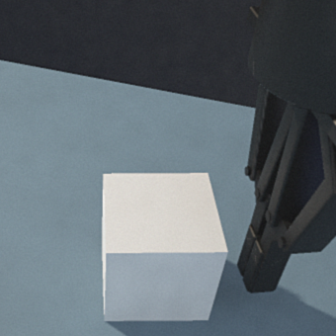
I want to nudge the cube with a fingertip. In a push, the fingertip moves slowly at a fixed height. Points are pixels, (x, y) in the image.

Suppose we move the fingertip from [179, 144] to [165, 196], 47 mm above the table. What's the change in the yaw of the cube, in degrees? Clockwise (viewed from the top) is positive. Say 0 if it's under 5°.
0
